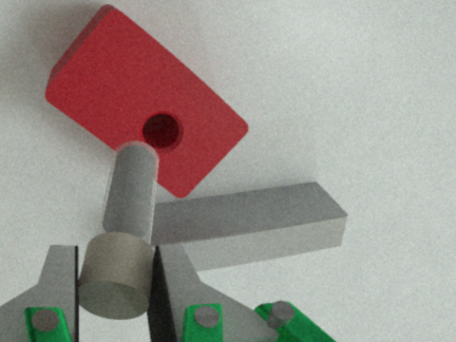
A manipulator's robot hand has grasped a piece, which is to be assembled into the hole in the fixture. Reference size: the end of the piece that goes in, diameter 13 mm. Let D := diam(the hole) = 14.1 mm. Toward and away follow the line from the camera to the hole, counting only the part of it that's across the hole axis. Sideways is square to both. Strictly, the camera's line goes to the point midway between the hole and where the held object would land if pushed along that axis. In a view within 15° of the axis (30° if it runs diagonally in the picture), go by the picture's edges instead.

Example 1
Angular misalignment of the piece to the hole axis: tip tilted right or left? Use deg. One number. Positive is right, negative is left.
18
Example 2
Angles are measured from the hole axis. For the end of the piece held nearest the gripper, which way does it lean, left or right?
left
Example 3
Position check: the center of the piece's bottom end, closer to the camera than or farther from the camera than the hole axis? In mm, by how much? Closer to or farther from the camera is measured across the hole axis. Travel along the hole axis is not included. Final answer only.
11 mm closer
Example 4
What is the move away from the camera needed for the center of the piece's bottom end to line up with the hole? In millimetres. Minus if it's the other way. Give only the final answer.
11
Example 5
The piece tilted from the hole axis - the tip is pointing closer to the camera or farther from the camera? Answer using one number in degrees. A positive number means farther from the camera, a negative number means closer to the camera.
-9
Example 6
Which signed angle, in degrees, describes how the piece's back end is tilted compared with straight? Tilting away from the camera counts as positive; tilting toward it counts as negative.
+9°
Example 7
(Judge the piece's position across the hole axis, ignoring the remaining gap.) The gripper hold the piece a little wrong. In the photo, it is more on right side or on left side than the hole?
Left side
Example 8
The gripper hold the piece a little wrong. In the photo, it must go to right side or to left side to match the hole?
Right side
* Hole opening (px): (161, 132)
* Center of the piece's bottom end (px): (136, 157)
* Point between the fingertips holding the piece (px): (114, 275)
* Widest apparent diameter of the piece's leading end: 41 px
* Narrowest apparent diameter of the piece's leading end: 31 px
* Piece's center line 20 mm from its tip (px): (128, 207)
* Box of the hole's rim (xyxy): [142, 114, 179, 150]
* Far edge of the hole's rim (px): (168, 148)
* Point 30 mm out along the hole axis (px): (179, 167)
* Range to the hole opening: 15.6 cm
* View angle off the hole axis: 23°
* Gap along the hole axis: 34 mm
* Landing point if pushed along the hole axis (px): (123, 118)
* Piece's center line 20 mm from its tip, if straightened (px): (146, 190)
